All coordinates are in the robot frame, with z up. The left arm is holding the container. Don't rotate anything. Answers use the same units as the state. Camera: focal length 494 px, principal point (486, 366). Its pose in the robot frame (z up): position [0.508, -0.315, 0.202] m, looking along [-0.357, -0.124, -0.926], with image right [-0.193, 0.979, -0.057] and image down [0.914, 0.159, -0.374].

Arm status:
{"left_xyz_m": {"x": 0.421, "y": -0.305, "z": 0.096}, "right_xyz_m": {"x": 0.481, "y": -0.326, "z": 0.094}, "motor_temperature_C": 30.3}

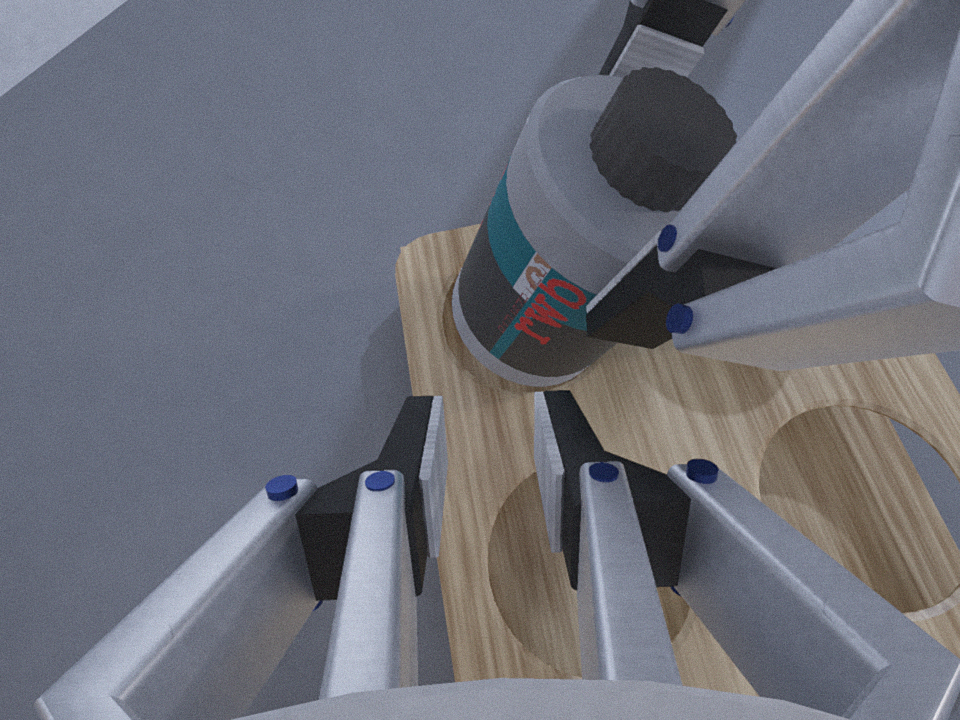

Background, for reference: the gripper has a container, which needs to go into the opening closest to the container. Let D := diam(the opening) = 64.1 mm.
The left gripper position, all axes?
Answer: {"x": 0.421, "y": -0.305, "z": 0.096}
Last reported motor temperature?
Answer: 30.3 C
